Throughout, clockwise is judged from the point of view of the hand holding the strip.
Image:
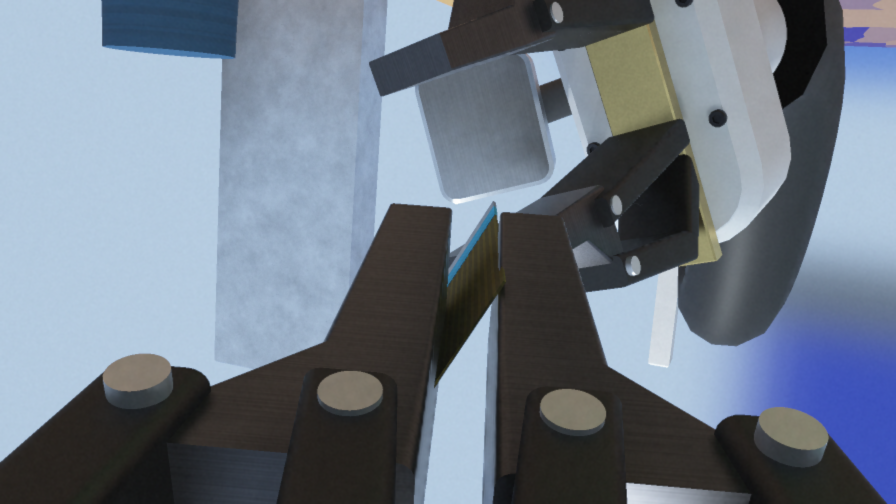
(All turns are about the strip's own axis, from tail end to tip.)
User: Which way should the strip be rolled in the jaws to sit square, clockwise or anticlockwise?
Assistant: anticlockwise
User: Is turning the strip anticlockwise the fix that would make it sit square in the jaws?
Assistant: yes
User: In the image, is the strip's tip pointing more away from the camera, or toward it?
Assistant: away
